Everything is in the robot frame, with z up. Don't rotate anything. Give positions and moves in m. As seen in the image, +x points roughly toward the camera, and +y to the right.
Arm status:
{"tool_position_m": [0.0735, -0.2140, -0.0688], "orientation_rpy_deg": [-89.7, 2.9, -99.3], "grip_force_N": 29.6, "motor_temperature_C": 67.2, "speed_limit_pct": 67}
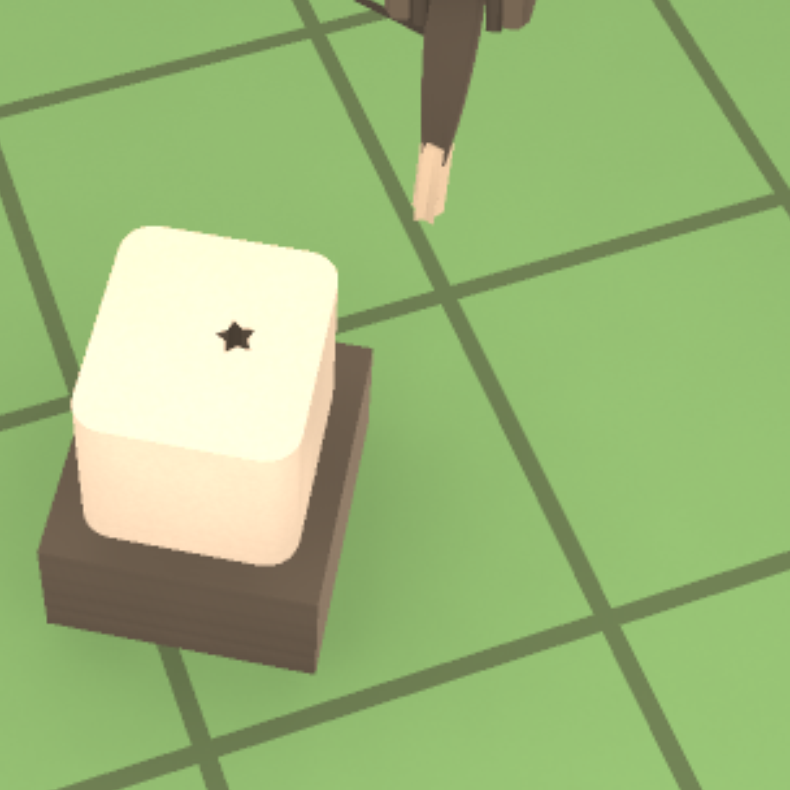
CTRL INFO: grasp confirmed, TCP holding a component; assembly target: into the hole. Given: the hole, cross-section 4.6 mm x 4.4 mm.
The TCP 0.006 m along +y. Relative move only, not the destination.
[0.0000, 0.0060, 0.0000]
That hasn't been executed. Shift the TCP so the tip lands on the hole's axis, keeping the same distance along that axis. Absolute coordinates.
[0.0871, -0.2359, -0.0688]
